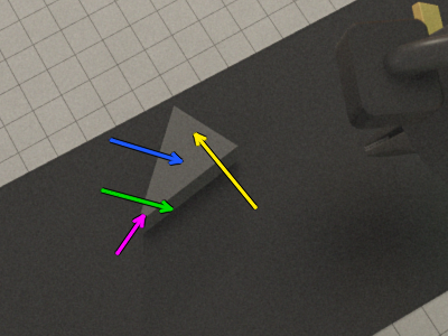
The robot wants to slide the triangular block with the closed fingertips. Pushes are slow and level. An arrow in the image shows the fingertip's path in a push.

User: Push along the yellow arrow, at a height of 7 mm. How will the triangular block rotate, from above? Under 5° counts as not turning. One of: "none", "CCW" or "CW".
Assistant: CCW
